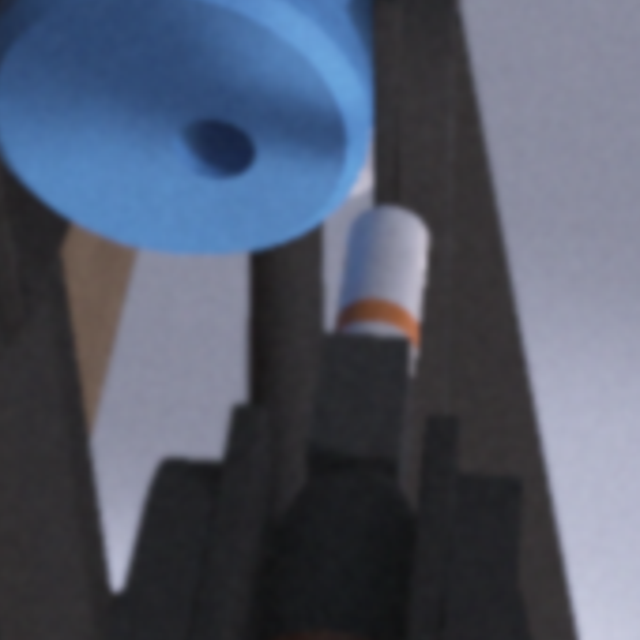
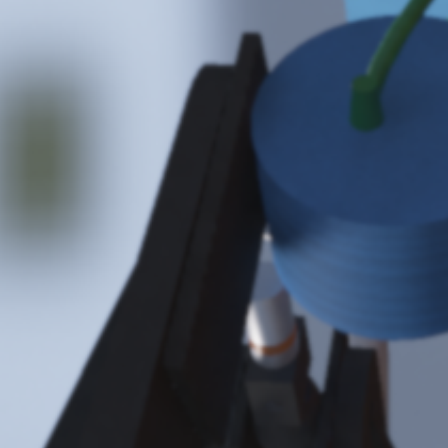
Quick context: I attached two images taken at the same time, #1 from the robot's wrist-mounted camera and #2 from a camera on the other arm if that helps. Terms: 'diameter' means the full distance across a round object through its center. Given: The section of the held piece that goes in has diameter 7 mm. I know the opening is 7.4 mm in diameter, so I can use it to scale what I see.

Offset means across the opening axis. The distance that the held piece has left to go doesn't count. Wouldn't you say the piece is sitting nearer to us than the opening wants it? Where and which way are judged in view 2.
No

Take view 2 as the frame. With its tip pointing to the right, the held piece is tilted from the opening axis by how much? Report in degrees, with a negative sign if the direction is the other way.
-1

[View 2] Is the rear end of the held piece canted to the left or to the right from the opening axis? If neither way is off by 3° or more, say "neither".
neither

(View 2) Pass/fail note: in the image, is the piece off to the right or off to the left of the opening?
Off to the left

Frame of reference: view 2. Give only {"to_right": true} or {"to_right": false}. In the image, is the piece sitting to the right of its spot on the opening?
{"to_right": false}

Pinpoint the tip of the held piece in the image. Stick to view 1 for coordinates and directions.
(388, 233)

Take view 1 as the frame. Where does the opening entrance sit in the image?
(214, 149)

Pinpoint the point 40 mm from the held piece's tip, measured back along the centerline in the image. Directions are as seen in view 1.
(339, 617)

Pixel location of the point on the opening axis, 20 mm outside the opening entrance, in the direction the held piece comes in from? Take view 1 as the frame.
(181, 310)

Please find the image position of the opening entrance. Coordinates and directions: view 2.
(375, 243)

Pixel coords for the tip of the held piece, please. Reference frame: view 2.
(262, 280)

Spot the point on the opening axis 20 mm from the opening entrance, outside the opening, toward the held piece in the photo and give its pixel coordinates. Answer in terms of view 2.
(381, 327)

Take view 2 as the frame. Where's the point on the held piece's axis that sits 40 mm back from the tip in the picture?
(291, 424)

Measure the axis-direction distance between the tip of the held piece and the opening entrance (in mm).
10 mm

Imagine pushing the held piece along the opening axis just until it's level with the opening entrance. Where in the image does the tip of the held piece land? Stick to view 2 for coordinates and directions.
(253, 236)

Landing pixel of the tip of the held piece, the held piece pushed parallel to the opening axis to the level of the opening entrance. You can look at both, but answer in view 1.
(396, 156)

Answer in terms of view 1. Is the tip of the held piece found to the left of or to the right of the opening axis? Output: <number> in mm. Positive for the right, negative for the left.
16

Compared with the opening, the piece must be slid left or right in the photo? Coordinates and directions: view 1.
Left
